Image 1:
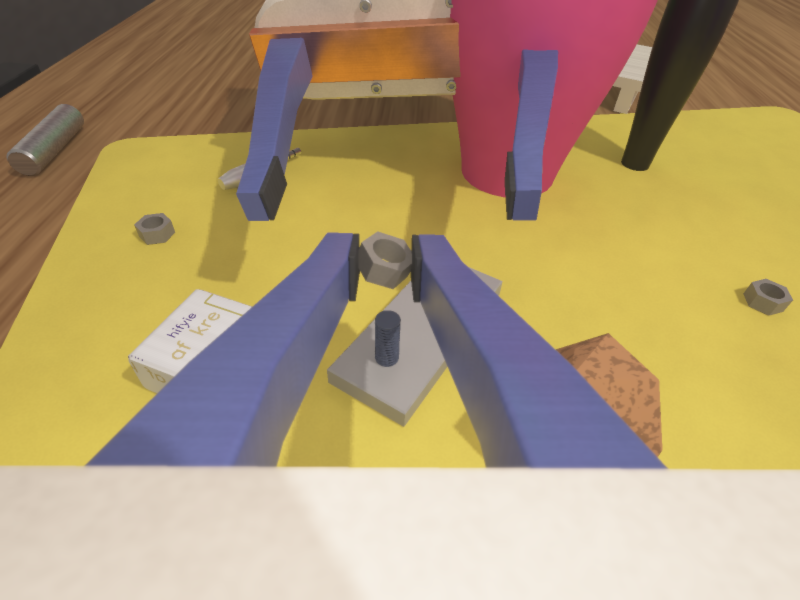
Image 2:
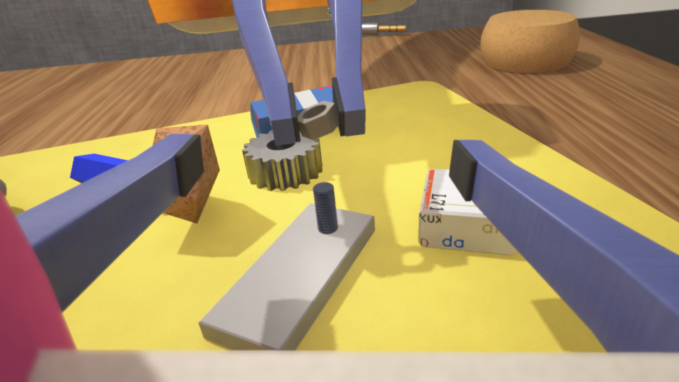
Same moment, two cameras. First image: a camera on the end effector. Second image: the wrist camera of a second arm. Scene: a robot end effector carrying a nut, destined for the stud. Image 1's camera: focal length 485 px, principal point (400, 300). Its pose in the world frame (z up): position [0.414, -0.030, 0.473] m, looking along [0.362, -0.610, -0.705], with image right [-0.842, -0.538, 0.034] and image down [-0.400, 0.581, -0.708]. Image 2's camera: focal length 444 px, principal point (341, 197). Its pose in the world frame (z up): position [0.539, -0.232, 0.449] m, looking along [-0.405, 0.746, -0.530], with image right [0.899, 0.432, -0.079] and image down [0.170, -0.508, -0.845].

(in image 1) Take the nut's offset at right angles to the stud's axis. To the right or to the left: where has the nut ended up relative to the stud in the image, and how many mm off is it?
To the left, 2.1 mm

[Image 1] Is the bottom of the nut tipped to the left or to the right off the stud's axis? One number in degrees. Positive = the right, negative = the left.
-18

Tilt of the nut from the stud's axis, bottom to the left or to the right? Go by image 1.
Left

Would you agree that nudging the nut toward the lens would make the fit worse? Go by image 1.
Yes

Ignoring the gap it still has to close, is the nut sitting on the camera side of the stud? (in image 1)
Yes
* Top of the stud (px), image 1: (387, 319)
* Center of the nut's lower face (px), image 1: (381, 269)
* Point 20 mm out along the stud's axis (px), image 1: (389, 268)
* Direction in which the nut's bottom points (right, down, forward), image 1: [-0.34, 0.66, 0.67]
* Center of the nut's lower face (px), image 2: (322, 128)
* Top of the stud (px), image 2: (323, 187)
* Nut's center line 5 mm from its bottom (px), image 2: (316, 116)
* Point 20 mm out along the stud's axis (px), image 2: (317, 136)
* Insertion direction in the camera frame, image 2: [0.08, 0.84, 0.53]
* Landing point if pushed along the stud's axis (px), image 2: (328, 183)
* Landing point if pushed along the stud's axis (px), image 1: (380, 324)
